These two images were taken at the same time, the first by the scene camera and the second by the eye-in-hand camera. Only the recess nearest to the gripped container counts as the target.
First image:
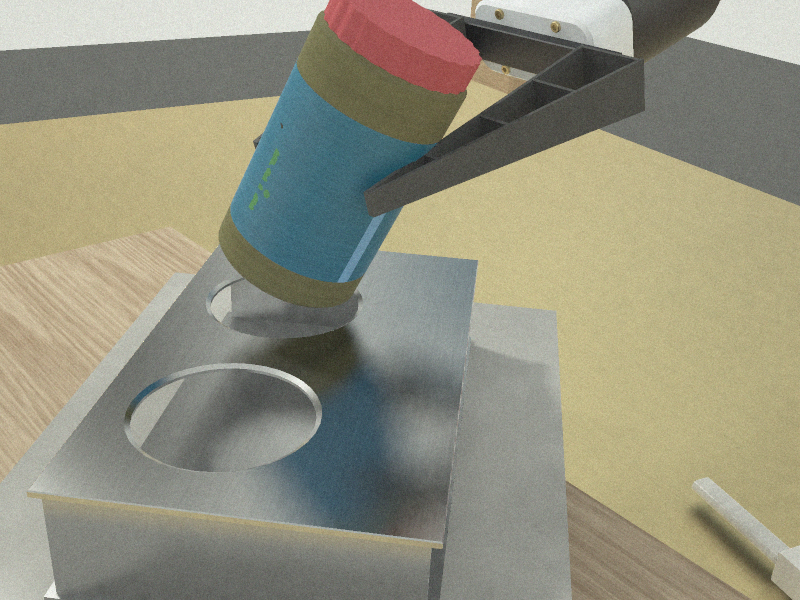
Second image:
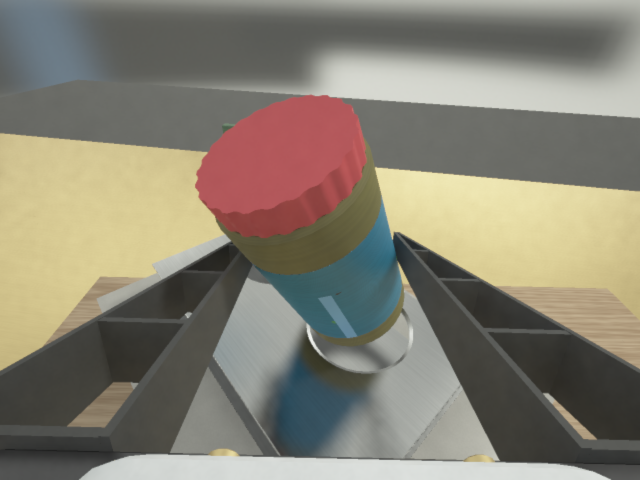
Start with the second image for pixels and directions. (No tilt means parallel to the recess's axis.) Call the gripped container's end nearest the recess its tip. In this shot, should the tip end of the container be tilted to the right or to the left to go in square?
It should be tilted to the left.
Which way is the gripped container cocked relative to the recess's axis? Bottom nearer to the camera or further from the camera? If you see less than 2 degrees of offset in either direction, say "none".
further
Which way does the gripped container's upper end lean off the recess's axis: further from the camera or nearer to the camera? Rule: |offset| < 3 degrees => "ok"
nearer
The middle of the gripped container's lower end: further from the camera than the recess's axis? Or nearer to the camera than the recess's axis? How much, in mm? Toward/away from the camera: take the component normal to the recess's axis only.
further, 2.1 mm
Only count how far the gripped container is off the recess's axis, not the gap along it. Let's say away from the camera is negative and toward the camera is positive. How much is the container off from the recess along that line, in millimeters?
-2.1 mm
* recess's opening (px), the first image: (285, 300)
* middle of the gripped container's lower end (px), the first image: (286, 262)
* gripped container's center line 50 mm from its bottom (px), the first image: (335, 167)
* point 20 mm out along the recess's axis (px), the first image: (284, 259)
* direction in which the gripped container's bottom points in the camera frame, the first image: [-0.46, 0.75, 0.48]
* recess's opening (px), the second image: (359, 323)
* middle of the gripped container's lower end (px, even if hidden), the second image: (352, 296)
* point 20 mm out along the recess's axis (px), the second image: (362, 303)
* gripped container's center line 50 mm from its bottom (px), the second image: (329, 252)
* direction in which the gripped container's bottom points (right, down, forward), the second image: [0.32, 0.58, 0.75]
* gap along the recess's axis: 22.1 mm
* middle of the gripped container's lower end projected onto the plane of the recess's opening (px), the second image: (349, 319)
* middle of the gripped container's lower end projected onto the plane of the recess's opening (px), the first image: (286, 307)
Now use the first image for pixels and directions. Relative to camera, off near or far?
Near
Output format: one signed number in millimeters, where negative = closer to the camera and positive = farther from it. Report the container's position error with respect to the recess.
-7.0
